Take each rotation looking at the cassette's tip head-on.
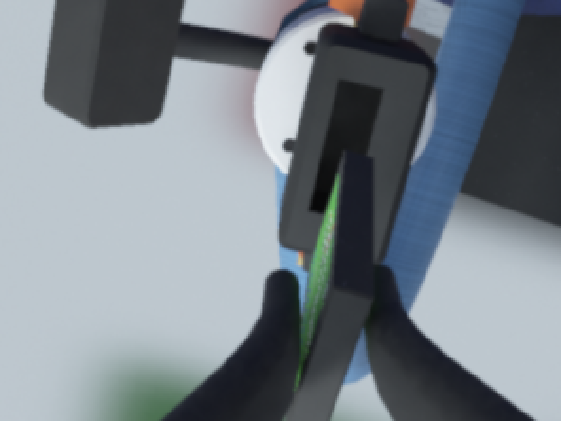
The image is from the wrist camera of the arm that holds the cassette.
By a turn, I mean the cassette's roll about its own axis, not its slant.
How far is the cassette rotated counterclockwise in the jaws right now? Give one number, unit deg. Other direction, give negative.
+18
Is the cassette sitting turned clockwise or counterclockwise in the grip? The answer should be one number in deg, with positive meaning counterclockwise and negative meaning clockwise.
+18
